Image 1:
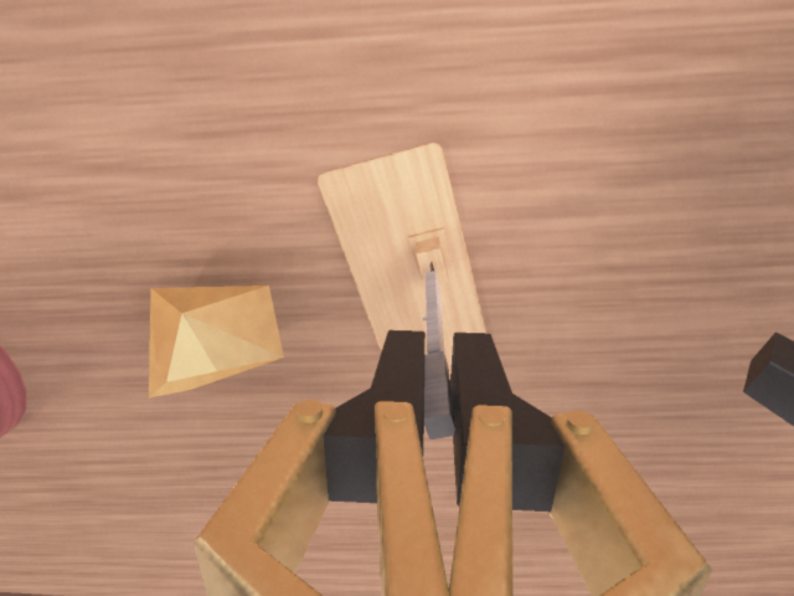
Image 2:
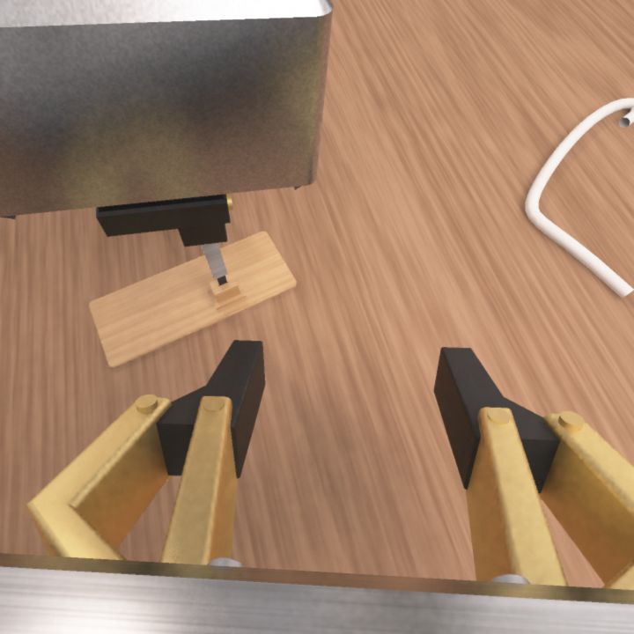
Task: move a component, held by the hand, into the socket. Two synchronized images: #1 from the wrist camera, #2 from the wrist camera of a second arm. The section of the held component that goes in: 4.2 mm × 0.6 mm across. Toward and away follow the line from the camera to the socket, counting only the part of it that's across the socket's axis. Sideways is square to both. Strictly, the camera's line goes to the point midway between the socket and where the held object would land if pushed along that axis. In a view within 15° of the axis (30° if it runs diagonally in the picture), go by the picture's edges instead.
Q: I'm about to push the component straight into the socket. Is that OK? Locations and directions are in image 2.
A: Yes. It's lined up and straight, so slide it straight in.
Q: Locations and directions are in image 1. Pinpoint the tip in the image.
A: x=432, y=268
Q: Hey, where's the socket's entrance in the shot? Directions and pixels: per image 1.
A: x=432, y=268
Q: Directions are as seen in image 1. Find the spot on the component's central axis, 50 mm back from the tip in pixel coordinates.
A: x=437, y=370
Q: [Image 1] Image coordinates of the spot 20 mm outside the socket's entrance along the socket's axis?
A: x=433, y=302
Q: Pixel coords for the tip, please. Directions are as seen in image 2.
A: x=223, y=283
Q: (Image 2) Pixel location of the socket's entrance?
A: x=223, y=283
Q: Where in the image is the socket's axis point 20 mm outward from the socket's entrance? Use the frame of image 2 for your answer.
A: x=214, y=260
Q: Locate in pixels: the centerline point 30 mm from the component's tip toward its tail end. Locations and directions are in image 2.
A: x=210, y=246
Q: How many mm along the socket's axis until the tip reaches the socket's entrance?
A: 0.2 mm
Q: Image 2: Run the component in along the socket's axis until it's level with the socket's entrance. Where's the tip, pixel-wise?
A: x=223, y=283
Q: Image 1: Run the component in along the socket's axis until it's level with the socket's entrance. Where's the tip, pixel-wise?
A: x=432, y=268
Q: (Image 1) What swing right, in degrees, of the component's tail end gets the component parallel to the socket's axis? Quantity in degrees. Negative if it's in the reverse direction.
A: 0
